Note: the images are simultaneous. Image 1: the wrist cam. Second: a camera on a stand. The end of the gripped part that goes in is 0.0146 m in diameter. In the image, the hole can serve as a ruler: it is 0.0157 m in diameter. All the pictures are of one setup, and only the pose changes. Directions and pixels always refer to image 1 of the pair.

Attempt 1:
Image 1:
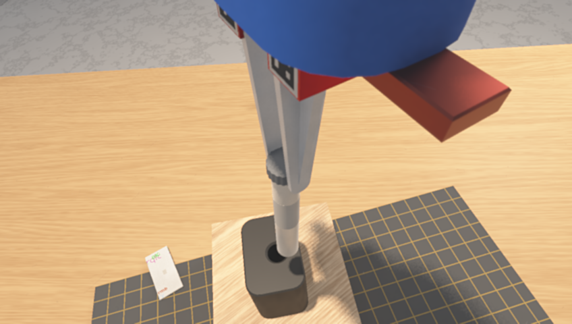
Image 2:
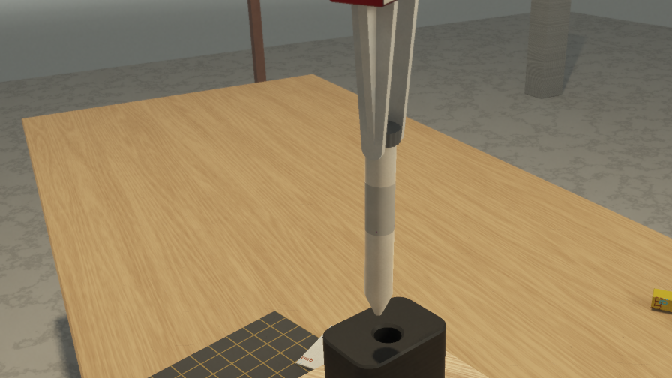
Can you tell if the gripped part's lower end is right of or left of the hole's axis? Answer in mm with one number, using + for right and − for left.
7.6

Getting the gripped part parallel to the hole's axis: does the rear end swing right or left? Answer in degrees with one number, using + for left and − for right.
4

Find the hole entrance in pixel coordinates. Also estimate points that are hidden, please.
(276, 252)

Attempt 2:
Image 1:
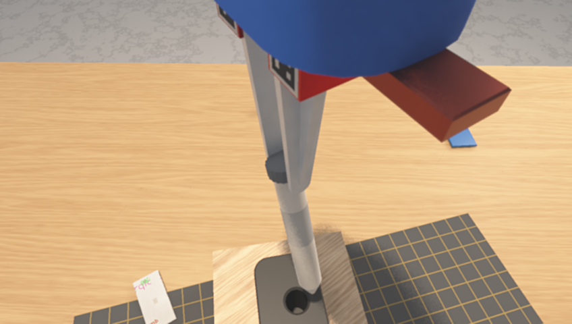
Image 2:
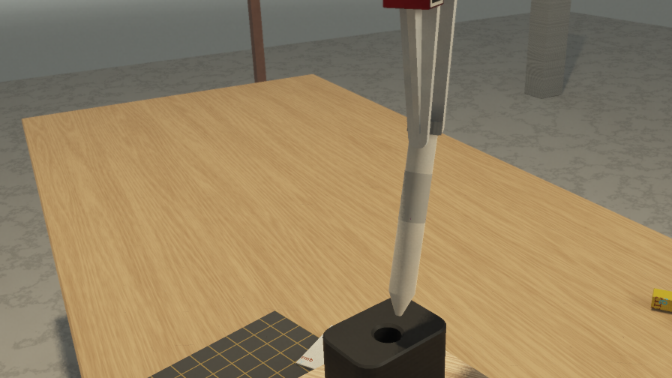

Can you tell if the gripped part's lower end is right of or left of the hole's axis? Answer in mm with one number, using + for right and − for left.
9.9

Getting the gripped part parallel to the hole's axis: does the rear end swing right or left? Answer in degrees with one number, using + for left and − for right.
-11

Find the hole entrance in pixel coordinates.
(296, 300)

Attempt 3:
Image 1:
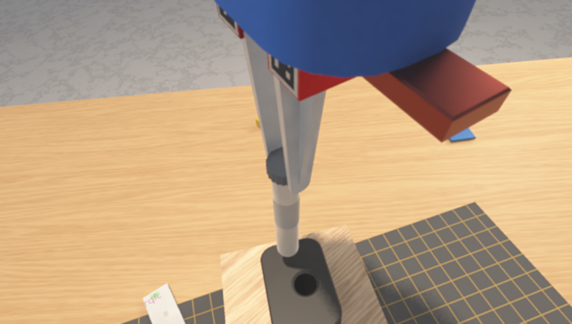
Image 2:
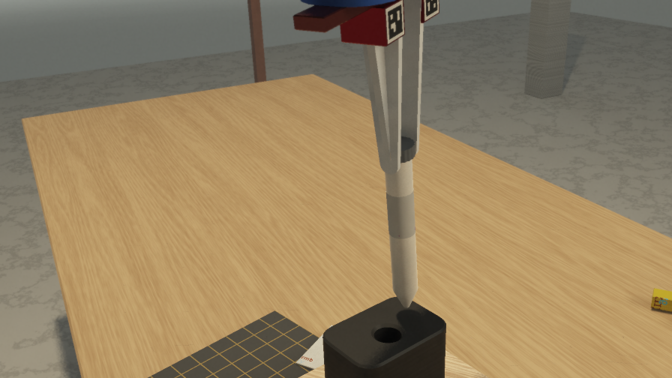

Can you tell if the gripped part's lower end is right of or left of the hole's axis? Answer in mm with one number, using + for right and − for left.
-9.1

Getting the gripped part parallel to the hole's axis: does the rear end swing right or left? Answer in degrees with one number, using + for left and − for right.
3

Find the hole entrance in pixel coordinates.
(305, 283)

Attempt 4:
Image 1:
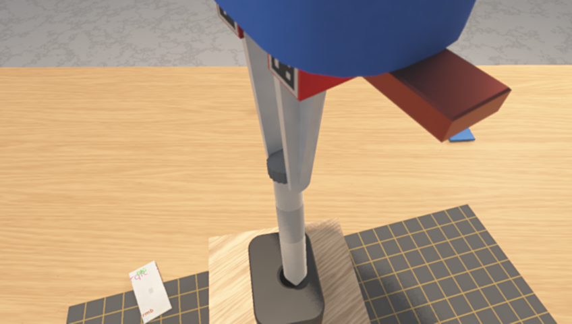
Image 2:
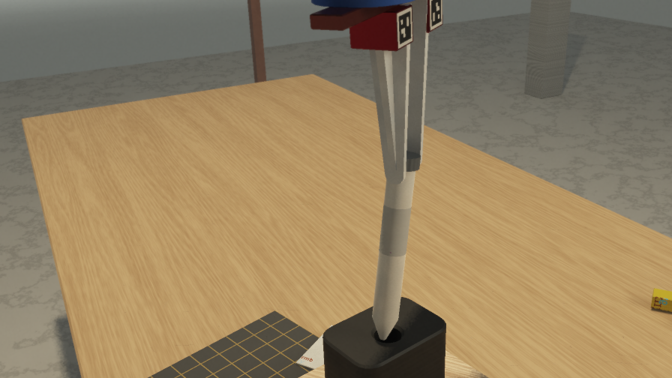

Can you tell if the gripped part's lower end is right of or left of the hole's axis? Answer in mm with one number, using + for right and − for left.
3.5

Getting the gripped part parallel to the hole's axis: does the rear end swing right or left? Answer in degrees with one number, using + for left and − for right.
-2

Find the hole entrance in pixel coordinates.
(290, 274)

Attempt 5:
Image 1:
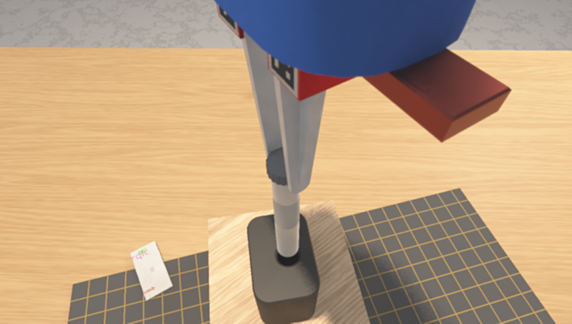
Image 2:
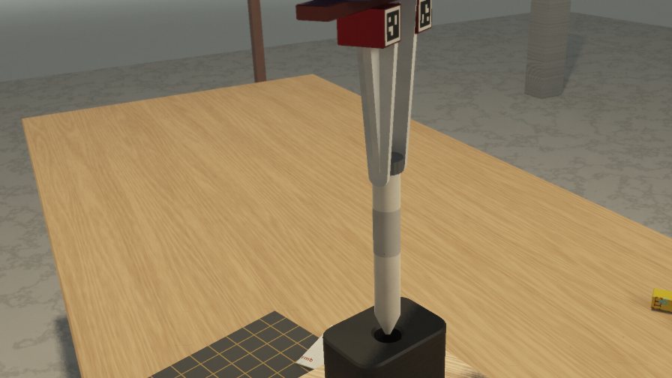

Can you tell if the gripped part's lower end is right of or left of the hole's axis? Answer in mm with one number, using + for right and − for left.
0.0

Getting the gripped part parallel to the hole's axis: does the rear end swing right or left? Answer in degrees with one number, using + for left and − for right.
0

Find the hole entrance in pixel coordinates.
(287, 254)
